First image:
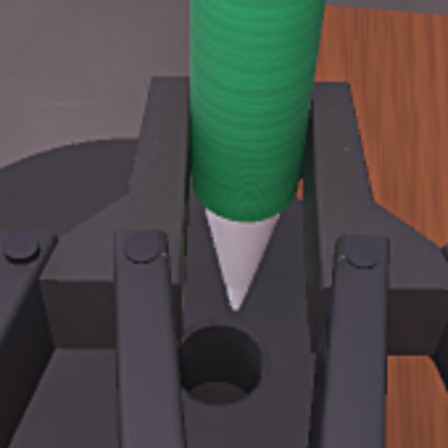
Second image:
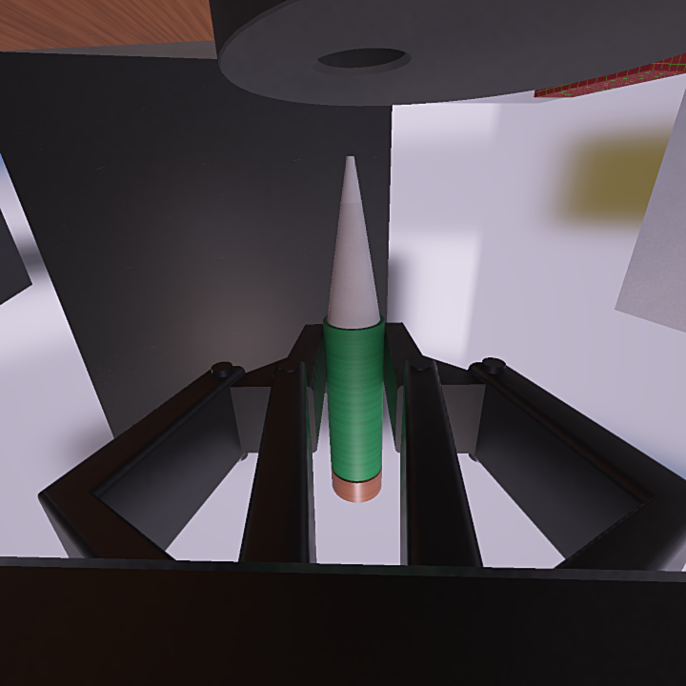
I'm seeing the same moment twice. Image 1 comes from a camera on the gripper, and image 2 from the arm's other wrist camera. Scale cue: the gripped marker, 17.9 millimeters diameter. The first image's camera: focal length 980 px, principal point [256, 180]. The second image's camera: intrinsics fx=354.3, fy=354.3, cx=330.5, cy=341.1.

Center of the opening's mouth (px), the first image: [219, 360]
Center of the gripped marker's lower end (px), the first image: [235, 305]
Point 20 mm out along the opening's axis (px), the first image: [222, 309]
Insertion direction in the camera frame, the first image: [-0.05, 0.64, 0.77]
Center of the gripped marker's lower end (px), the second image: [350, 156]
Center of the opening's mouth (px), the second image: [361, 63]
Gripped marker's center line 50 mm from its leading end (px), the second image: [353, 343]
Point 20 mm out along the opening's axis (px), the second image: [361, 166]
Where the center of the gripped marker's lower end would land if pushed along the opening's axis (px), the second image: [348, 67]
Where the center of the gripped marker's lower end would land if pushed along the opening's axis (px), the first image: [232, 350]

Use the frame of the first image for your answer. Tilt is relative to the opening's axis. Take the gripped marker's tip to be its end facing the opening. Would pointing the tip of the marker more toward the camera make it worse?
No

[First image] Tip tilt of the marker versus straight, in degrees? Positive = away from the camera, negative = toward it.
+2.7°

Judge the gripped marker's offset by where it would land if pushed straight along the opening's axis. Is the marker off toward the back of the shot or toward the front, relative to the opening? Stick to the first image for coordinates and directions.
Toward the back

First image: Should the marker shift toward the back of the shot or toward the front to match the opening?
Toward the front

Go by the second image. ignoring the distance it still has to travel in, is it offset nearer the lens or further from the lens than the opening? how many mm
further from the lens, 3 mm
